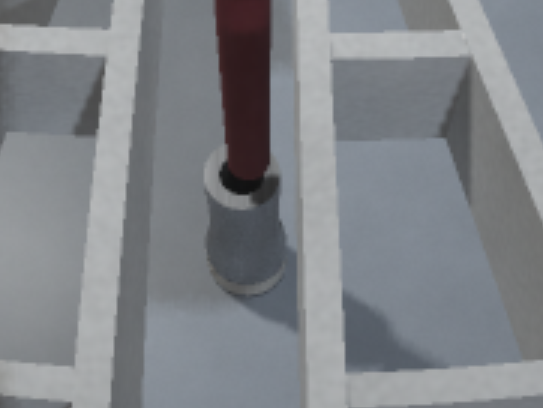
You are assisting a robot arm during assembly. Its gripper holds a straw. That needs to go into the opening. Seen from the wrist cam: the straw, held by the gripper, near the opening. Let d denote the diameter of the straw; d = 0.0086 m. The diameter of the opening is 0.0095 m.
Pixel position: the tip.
[248, 160]
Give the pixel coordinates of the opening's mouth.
[242, 174]
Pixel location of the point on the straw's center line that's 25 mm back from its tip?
[246, 110]
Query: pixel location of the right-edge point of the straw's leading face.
[269, 160]
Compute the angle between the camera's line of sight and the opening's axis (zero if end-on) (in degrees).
21
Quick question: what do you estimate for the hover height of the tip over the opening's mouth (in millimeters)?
10.3
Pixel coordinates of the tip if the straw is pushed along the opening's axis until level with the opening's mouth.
[249, 178]
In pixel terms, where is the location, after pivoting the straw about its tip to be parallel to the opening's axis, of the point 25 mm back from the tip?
[246, 110]
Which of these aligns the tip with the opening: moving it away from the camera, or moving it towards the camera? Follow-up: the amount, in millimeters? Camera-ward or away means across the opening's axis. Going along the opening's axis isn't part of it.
1.0 mm away
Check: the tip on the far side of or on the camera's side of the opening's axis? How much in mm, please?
1.0 mm to the camera's side
